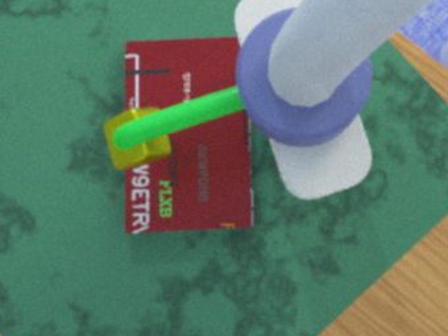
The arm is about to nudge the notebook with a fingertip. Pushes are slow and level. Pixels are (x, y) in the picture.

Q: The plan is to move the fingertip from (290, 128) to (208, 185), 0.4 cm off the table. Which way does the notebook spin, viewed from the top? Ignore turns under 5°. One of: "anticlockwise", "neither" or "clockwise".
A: clockwise
